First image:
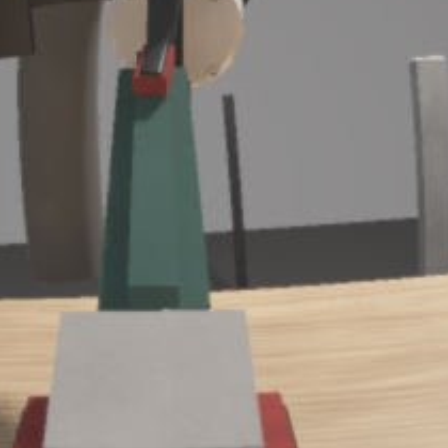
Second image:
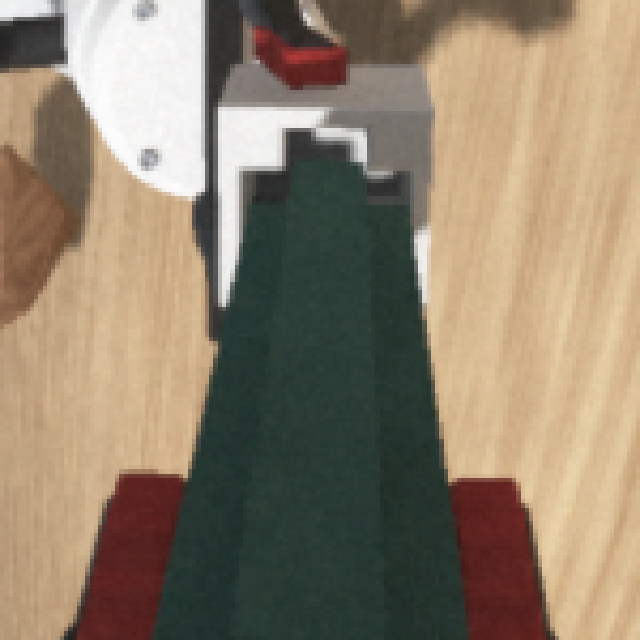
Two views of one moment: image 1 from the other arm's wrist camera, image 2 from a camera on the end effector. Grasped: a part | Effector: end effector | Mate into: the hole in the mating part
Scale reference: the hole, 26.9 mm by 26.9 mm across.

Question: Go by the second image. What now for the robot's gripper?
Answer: It's lined up and straight, so guide it straight in.

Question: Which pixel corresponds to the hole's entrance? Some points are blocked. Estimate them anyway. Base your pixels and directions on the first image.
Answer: x=154, y=366

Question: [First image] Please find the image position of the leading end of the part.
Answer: x=154, y=324

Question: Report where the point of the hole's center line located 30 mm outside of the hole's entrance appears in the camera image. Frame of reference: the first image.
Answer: x=153, y=265

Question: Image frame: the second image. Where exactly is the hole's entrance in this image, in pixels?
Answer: x=324, y=211

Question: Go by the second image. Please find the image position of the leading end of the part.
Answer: x=328, y=237

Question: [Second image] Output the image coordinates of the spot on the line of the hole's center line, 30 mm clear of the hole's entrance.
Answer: x=321, y=281

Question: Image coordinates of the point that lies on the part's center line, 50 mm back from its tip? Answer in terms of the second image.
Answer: x=323, y=385

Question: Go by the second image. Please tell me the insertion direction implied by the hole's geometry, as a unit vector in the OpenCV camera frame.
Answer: [0.03, -0.20, 0.98]

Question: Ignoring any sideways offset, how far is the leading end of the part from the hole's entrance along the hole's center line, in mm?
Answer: 12 mm

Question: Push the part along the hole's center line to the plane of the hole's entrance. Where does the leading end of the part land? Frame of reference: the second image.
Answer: x=329, y=211

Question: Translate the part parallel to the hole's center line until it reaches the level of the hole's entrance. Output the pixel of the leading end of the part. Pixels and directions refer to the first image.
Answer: x=154, y=368

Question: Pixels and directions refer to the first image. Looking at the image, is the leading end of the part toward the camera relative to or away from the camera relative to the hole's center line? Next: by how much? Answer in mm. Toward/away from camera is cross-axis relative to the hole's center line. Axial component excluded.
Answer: Away, 1 mm

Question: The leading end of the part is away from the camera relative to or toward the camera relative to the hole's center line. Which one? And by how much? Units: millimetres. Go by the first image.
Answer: Away, 1 mm
